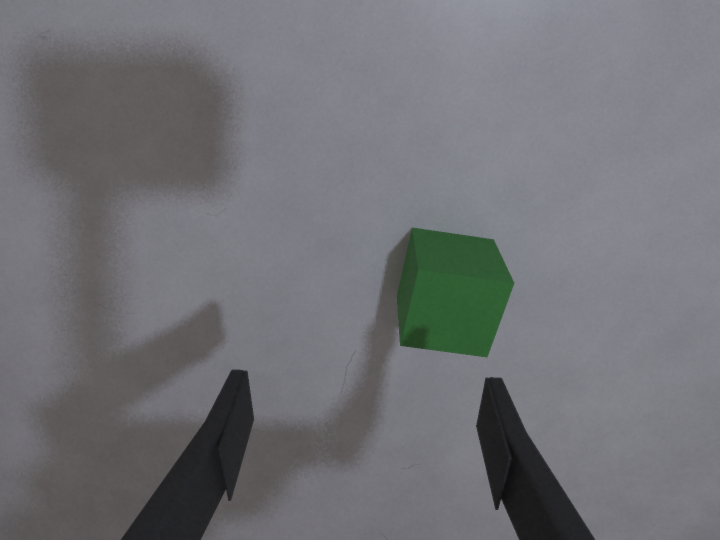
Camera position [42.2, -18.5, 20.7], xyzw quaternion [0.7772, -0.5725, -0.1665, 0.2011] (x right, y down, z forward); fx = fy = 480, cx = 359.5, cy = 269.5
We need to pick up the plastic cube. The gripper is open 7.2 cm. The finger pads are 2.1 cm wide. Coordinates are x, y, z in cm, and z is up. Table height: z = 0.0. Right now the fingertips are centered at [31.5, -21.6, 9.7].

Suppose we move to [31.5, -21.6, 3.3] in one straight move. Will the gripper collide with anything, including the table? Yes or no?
Yes

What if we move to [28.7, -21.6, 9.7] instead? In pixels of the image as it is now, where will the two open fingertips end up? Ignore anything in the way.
[236, 453] and [446, 459]

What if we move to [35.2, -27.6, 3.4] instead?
[447, 252] and [626, 256]

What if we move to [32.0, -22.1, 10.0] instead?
[267, 394] and [503, 402]

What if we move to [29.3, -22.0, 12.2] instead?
[234, 510] and [479, 519]

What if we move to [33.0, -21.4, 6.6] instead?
[272, 301] and [475, 307]

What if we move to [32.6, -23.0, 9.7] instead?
[303, 381] and [539, 388]
